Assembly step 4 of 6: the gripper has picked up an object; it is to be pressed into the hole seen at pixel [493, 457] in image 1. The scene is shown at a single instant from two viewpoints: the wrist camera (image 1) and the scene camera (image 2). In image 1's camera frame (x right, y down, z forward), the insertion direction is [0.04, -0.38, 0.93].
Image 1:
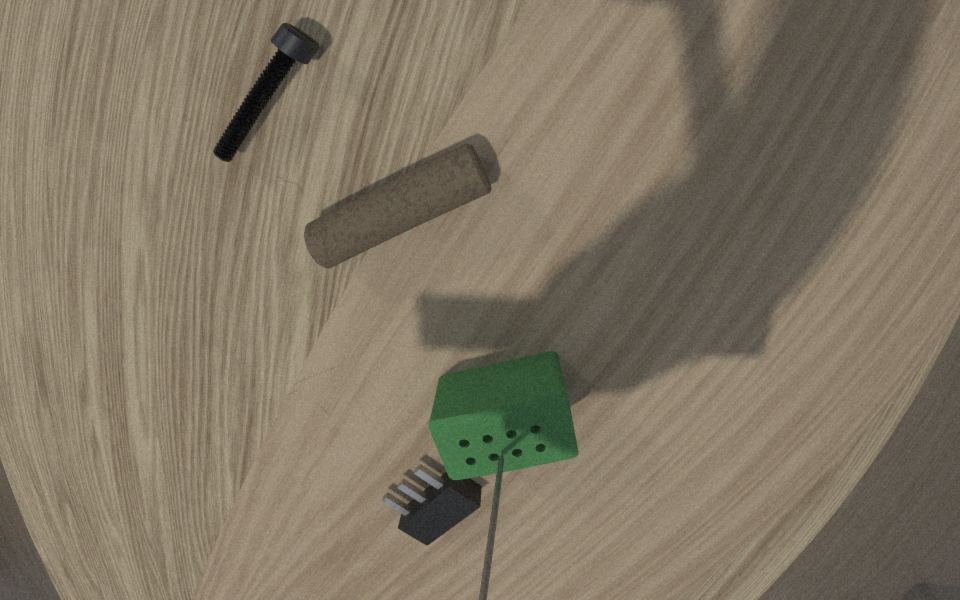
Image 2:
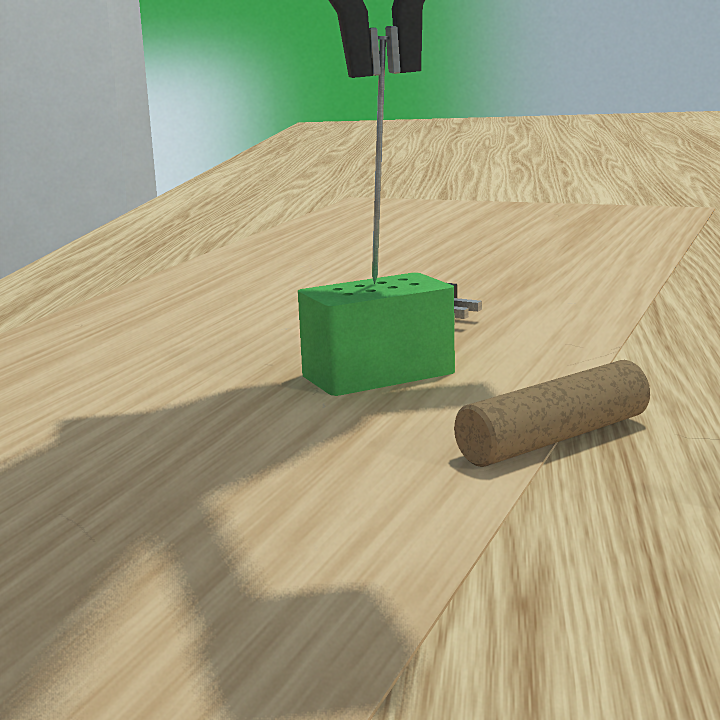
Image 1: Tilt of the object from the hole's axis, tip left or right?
Right
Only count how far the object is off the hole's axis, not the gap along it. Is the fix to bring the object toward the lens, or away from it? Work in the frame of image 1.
Away from the lens, 1.7 mm.
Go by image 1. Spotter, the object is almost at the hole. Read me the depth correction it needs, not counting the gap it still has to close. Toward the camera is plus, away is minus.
-1.7 mm
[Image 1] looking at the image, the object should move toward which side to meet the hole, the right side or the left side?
the left side
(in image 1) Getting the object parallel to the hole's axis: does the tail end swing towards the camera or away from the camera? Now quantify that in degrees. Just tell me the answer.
0°
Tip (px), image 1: x=502, y=453
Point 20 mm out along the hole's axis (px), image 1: x=492, y=497
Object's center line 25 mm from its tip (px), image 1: x=495, y=504
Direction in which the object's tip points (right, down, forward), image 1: [0.11, -0.37, 0.92]
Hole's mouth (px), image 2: x=381, y=282
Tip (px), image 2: x=374, y=284
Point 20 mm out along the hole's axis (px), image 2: x=379, y=224
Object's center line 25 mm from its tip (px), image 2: x=377, y=210
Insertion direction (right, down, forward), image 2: [0.04, 0.95, 0.30]
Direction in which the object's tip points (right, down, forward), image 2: [-0.03, 0.96, 0.29]
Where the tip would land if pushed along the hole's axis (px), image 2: x=374, y=284
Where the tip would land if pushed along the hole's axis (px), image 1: x=502, y=453
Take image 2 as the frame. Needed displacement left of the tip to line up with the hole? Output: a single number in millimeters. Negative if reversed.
-2.4
